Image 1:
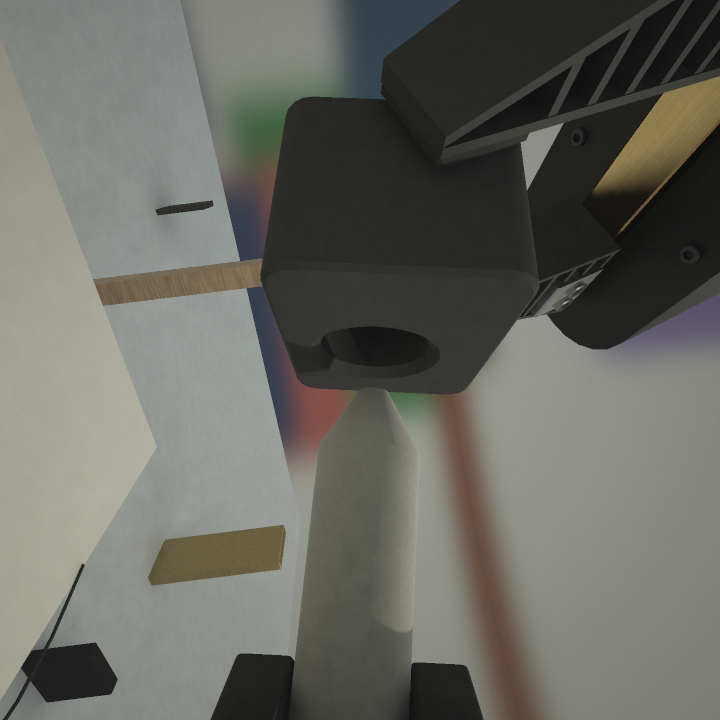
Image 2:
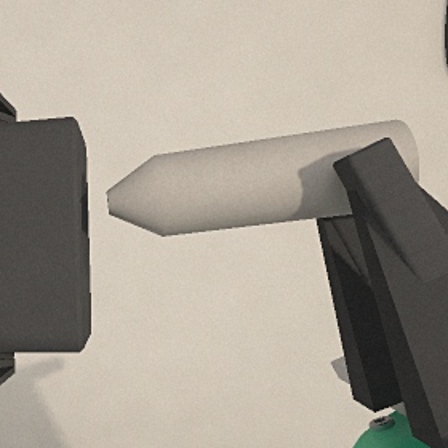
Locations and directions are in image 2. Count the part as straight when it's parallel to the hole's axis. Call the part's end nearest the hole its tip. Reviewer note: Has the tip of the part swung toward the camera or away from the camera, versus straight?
The tip has swung 3° toward the camera.
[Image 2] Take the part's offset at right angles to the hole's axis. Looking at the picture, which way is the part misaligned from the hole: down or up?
Up
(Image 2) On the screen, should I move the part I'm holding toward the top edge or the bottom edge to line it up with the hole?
bottom
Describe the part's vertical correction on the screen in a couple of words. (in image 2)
Move it down
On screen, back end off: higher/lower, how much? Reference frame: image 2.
Higher, 5°
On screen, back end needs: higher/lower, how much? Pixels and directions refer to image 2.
Lower, 5°
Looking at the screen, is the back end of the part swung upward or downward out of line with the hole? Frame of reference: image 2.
upward
